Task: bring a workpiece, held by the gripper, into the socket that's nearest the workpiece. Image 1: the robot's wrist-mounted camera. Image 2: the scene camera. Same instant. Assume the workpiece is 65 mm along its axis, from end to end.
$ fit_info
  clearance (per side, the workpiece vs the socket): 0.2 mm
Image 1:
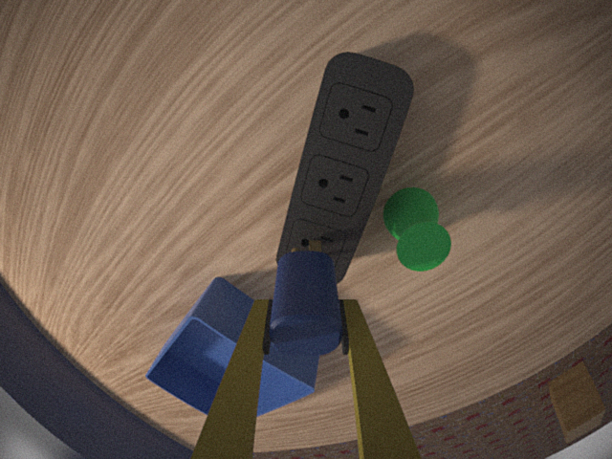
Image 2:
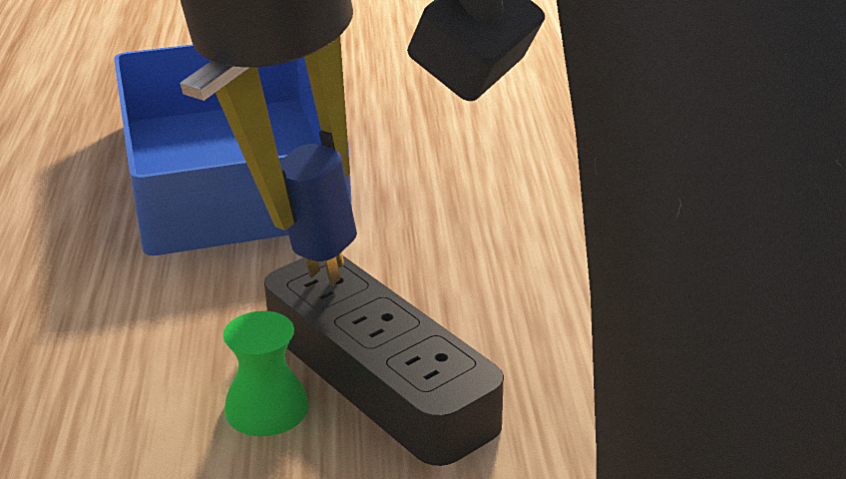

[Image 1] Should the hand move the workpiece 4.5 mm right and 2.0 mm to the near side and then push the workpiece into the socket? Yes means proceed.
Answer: No. Tilt the workpiece's rear end 9 degrees left, pivoting on its tip. Turn it 14 degrees clockwise, as seen from its rear end. Then make that move, and guide it straight in.
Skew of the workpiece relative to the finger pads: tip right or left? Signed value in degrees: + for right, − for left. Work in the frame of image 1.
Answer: 0
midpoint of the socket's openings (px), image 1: (315, 245)
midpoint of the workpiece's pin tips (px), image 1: (305, 250)
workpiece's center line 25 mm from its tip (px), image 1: (305, 277)
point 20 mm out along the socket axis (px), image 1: (310, 264)
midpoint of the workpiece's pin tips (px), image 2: (332, 272)
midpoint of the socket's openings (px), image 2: (327, 285)
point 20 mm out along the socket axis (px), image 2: (325, 250)
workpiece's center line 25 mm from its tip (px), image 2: (322, 231)
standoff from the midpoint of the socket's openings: 4.4 mm
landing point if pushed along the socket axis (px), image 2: (332, 279)
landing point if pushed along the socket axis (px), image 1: (307, 246)
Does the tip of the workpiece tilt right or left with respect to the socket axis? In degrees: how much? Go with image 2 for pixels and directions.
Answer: 7 degrees right
